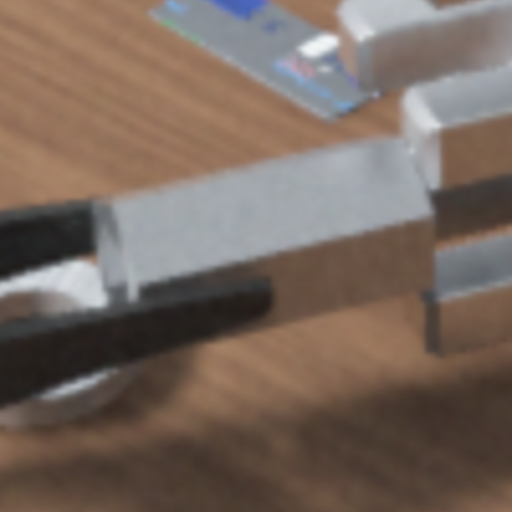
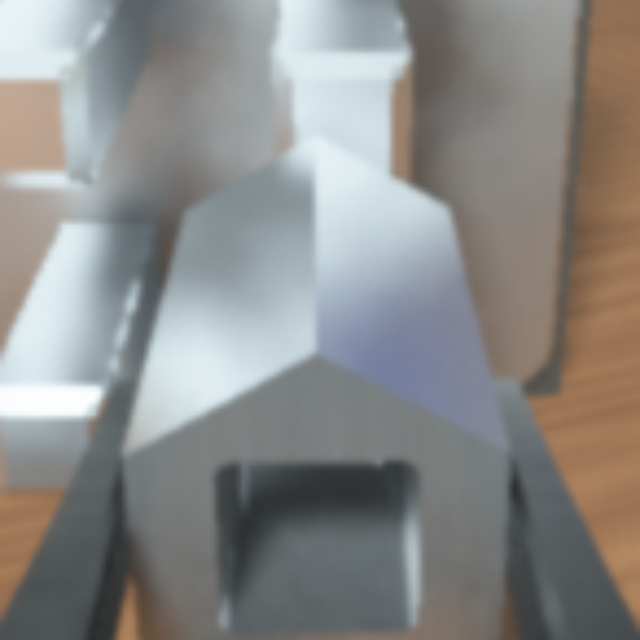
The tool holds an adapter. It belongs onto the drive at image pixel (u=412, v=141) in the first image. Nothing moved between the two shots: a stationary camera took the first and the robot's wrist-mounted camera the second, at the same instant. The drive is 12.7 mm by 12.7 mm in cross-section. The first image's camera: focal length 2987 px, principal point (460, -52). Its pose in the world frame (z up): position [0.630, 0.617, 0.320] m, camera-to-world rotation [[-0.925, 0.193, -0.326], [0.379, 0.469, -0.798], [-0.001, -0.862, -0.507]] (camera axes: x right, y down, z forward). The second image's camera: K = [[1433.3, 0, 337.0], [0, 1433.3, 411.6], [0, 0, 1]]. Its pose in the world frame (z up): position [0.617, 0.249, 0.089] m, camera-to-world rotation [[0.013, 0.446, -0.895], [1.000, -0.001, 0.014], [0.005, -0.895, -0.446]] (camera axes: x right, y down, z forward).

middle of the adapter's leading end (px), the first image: (407, 210)
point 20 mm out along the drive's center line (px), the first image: (293, 168)
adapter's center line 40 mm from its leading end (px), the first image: (170, 266)
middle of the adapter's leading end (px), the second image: (318, 279)
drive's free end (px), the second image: (342, 126)
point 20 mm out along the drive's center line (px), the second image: (346, 195)
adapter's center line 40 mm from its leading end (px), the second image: (318, 485)
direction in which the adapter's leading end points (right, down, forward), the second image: [-0.01, -0.45, 0.90]
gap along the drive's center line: 0 mm
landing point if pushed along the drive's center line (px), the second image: (318, 278)
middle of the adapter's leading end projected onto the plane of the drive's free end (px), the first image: (408, 209)

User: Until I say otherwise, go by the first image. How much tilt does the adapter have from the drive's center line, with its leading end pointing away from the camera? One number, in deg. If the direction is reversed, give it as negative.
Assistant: 0

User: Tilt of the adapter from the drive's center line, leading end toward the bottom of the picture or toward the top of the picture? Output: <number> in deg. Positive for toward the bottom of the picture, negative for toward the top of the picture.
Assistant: 0

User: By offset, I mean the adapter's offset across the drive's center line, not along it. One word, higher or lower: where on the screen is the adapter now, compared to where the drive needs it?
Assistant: lower

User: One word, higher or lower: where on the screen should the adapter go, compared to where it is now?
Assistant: higher

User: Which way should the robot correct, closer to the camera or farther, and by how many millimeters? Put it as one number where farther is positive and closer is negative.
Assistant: -11 mm

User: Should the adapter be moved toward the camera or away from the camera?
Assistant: toward the camera

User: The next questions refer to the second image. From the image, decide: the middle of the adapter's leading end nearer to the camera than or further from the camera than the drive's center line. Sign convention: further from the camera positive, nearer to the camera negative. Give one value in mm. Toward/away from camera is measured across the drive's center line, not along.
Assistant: +15

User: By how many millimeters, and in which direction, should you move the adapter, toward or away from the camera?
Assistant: 15 mm toward the camera

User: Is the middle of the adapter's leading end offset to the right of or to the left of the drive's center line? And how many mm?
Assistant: left, 3 mm

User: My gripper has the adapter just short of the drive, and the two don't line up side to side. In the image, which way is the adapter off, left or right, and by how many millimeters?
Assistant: Left, 3 mm
